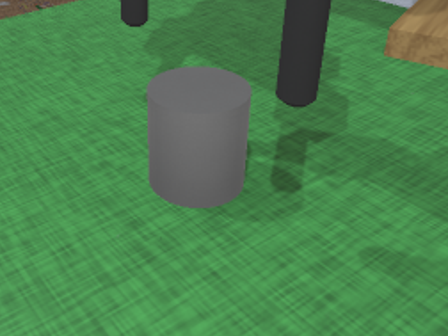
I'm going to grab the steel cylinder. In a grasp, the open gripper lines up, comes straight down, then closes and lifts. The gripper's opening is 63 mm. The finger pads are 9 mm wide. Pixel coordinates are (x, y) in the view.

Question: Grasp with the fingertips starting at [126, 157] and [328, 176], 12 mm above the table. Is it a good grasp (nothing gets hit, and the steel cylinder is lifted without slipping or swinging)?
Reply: No.
